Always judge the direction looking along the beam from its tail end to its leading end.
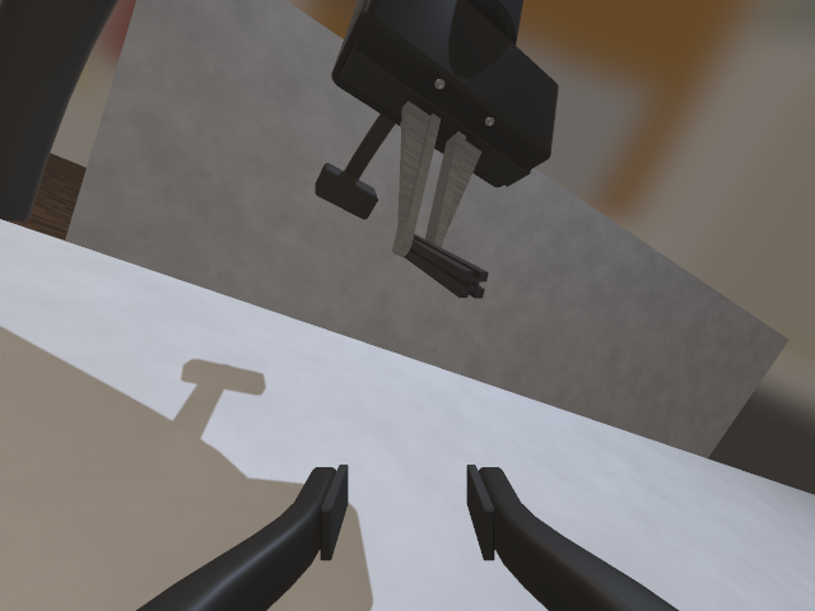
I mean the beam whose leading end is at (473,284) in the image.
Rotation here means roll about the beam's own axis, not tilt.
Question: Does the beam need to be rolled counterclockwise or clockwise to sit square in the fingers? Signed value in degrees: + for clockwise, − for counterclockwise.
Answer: -18.6
